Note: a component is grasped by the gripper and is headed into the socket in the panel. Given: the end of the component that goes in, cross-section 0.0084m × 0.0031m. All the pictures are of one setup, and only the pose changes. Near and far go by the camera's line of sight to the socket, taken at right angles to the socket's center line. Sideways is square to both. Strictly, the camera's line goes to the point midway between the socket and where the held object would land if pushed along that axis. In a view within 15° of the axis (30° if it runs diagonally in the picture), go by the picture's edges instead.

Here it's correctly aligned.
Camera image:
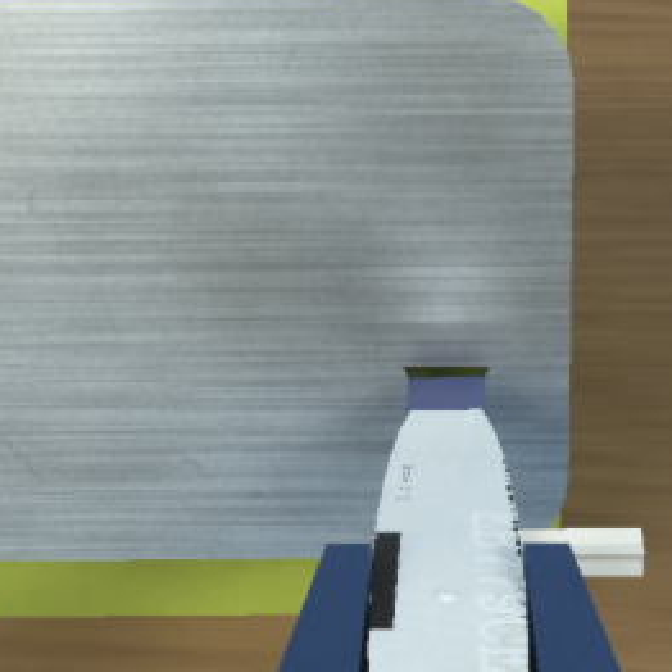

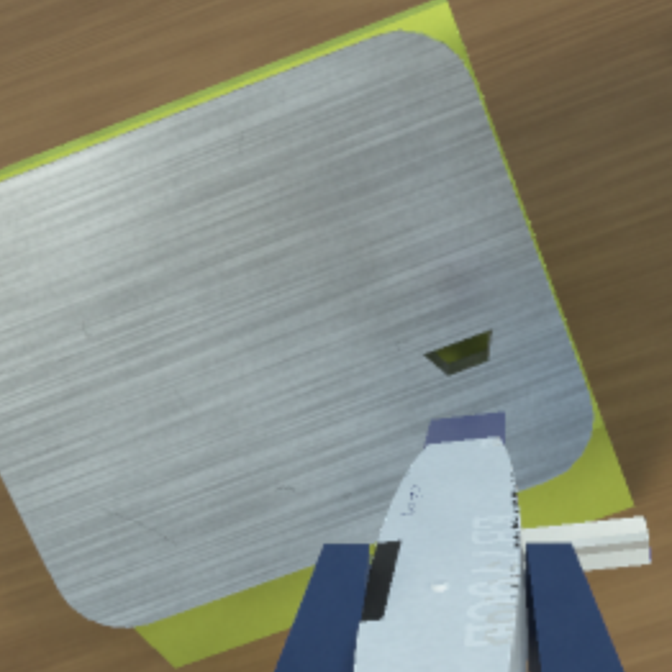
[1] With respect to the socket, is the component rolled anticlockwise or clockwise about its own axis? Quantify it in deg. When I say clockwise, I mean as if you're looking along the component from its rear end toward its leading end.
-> 14° clockwise

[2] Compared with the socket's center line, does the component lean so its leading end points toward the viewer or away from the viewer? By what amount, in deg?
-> 7° away

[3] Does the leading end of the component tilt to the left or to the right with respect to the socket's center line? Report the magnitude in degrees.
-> 3° right

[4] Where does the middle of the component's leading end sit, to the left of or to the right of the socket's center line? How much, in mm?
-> 0.2 mm right

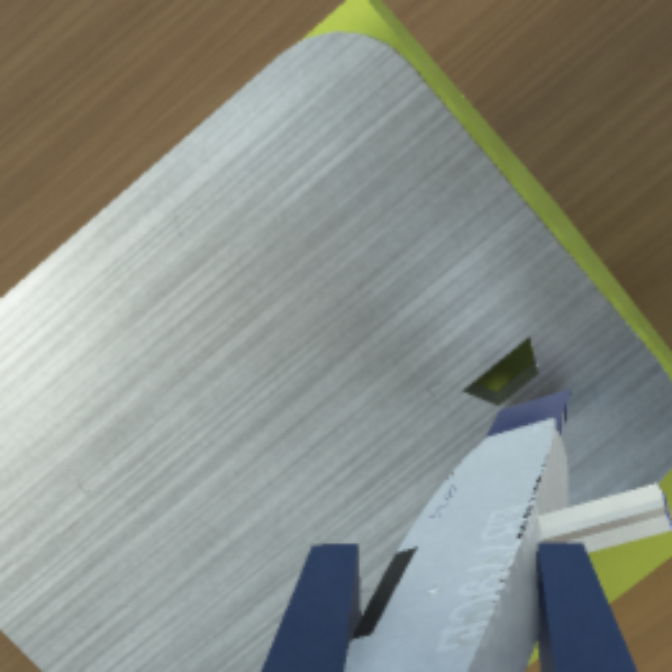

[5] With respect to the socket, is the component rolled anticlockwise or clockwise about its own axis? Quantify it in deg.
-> 21° clockwise

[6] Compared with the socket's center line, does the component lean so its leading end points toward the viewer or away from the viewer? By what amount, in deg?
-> 5° away

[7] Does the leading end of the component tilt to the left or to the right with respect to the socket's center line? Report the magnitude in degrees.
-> 9° right

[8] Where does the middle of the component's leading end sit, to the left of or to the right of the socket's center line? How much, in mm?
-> 2.9 mm right

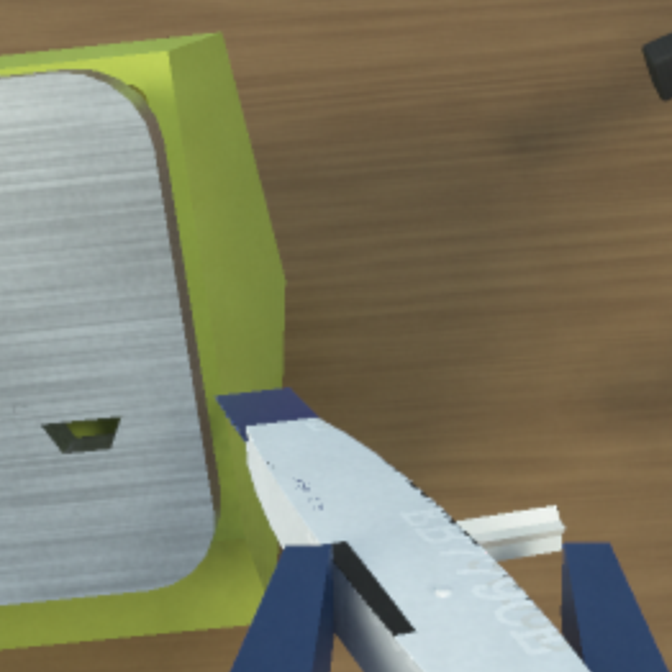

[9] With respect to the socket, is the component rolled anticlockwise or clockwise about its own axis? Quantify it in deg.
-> 6° clockwise

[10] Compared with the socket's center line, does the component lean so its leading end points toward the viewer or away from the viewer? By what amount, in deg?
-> 13° away

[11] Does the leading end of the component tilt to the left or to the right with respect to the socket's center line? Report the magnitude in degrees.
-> 16° left

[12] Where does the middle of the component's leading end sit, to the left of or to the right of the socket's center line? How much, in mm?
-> 14.7 mm right

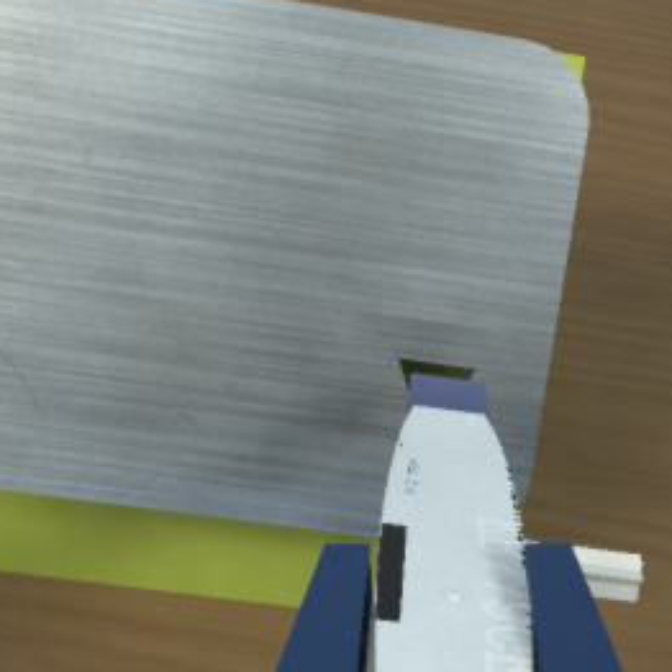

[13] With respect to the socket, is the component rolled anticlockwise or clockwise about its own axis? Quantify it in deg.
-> 1° anticlockwise

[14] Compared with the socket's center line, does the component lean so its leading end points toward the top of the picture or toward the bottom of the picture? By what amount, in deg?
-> 6° up

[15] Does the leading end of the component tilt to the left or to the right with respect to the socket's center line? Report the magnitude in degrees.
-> 4° right

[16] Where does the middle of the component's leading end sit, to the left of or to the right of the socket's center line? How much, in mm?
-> 0.2 mm right

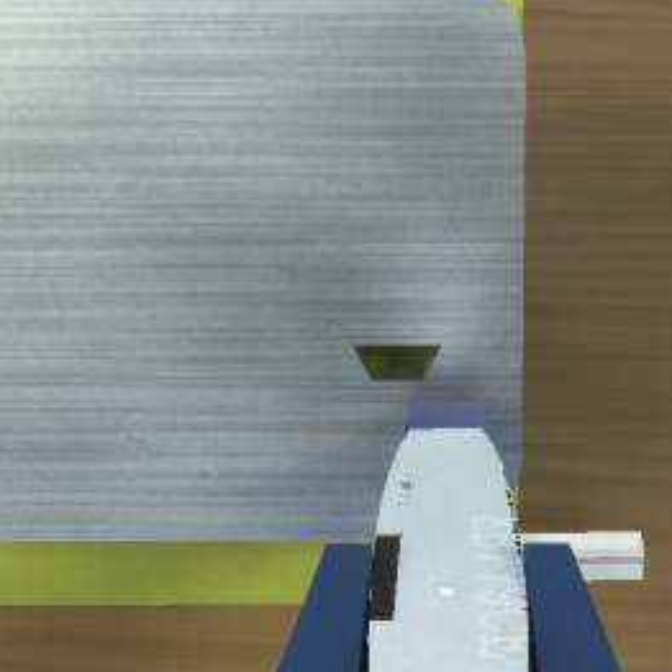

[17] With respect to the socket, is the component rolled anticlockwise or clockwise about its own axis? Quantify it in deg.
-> 0°

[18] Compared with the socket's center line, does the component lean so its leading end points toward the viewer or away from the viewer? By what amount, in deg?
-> 2° away

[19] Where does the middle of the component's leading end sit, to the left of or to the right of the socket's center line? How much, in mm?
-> 5.9 mm right

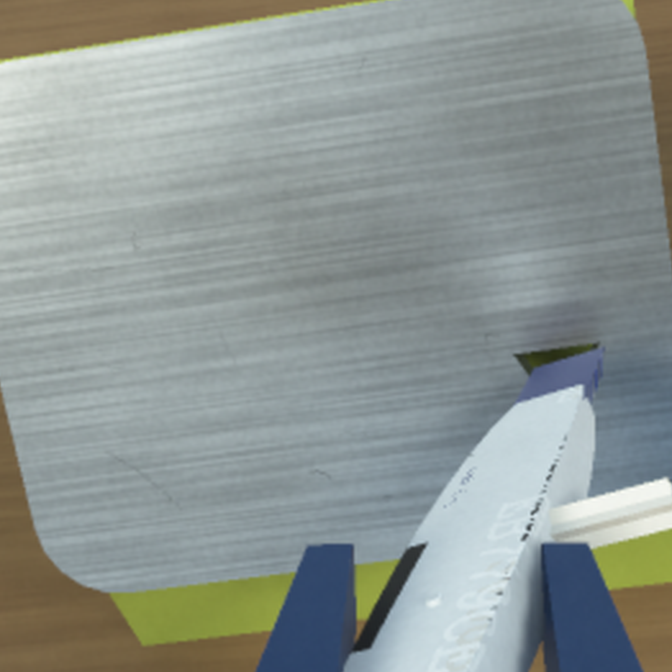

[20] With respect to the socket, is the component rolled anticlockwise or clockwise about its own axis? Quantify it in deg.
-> 12° anticlockwise

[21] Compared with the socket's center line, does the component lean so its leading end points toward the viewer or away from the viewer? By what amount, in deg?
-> 1° toward

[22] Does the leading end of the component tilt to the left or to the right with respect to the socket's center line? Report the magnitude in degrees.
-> 11° right

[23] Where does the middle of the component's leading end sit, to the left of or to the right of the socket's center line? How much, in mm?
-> 1.7 mm right

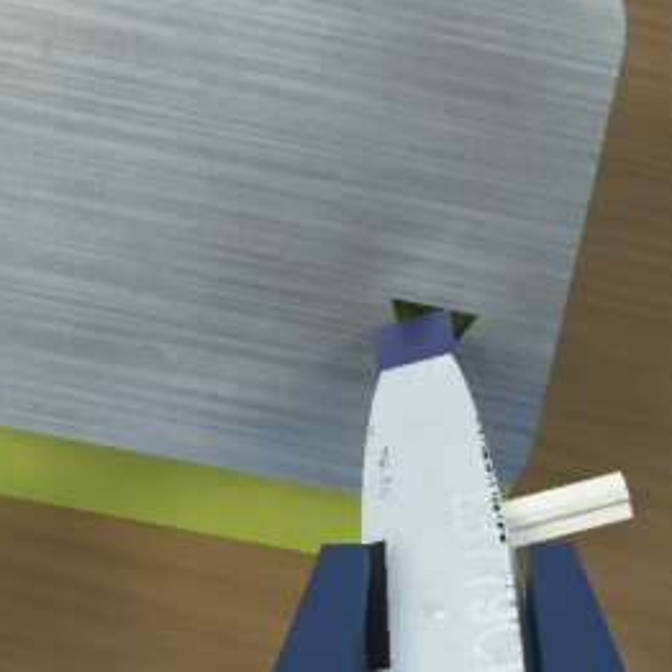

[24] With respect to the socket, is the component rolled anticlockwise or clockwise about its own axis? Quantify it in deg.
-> 26° anticlockwise

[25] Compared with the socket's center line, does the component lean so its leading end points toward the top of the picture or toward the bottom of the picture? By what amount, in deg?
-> 8° up

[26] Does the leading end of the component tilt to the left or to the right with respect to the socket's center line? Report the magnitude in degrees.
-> 3° left

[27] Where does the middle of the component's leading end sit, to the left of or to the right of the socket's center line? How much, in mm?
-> 1.7 mm left
